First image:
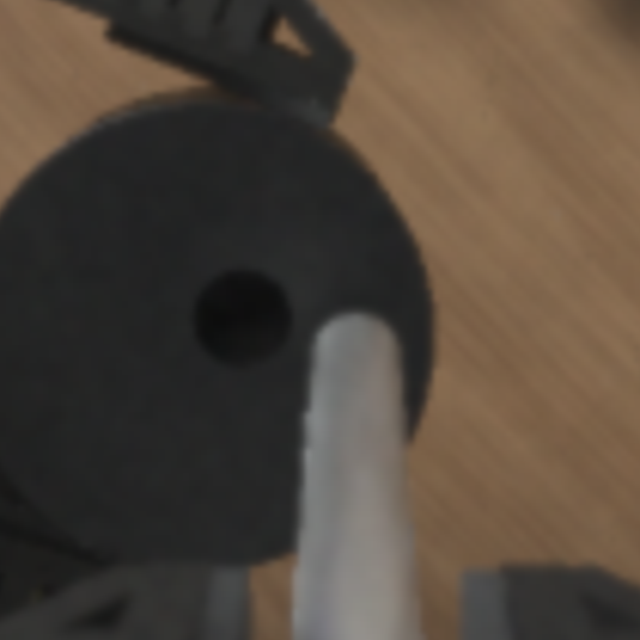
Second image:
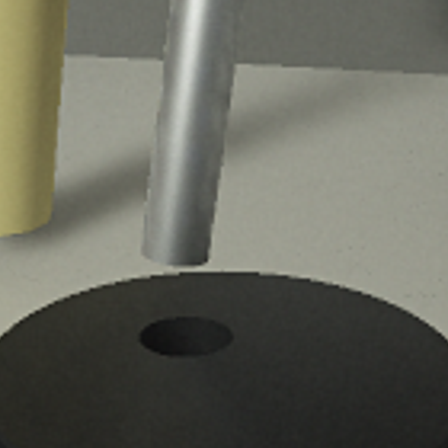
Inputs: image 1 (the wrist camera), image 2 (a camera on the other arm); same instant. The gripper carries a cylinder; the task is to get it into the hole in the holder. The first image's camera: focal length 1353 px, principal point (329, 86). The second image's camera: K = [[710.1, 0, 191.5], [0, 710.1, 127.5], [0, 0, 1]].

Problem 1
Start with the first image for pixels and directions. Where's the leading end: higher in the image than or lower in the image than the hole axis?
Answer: lower
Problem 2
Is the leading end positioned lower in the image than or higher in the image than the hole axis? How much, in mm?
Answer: lower, 2.2 mm
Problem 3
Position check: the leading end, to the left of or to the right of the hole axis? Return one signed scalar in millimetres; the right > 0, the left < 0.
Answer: 10.1
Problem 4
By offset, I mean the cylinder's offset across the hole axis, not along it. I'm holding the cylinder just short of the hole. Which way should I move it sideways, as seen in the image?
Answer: Left.
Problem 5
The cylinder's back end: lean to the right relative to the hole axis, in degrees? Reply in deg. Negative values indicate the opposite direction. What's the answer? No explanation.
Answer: -4
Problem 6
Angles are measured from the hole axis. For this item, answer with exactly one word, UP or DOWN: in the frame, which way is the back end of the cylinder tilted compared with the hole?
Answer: DOWN
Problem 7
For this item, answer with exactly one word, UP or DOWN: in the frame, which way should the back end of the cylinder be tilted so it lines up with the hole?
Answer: UP
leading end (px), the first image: (356, 355)
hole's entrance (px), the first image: (242, 318)
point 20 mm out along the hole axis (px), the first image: (238, 382)
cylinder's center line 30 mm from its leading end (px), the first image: (356, 532)
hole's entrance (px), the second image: (185, 335)
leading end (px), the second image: (174, 254)
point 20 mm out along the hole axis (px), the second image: (183, 131)
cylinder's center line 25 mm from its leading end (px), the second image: (204, 27)
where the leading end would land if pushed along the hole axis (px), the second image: (175, 296)
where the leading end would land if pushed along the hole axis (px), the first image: (353, 341)
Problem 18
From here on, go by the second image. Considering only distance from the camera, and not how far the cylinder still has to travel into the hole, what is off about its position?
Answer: It is too far from the camera
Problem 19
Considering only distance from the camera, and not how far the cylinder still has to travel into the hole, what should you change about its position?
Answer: Move it closer to the camera
